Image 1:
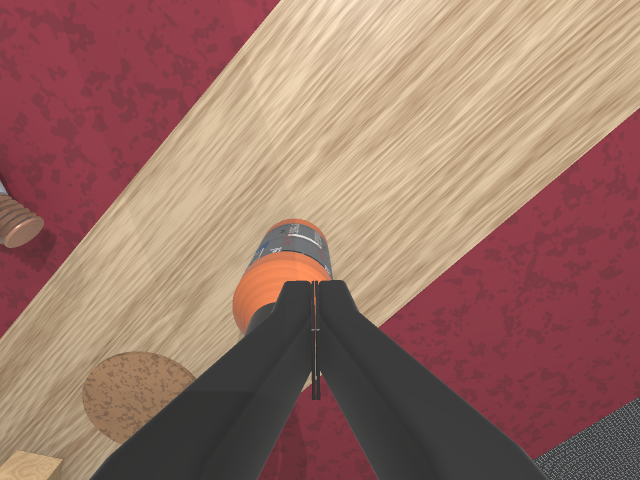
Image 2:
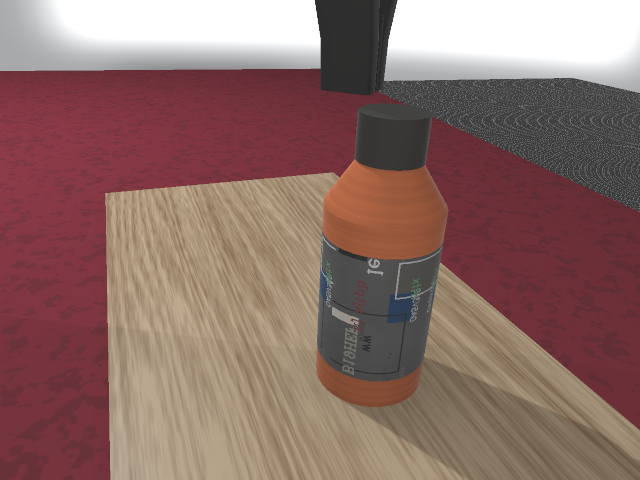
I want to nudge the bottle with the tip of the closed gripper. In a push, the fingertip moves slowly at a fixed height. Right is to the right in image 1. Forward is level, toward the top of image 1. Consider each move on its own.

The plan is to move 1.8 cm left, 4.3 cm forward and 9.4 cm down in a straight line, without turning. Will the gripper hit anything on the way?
No.

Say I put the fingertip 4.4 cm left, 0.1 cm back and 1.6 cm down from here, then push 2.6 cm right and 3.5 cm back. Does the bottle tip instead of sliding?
Yes

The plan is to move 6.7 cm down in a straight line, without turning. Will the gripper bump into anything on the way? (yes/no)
yes
